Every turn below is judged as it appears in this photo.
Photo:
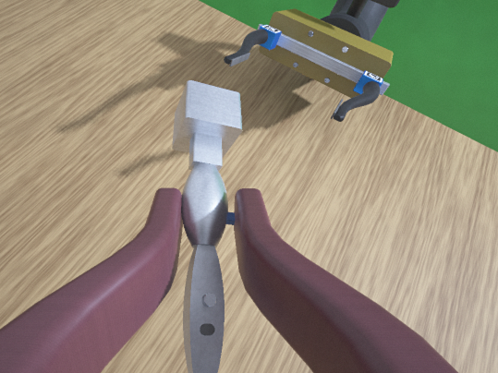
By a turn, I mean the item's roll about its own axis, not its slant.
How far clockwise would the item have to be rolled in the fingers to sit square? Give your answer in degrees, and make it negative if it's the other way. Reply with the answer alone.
-19
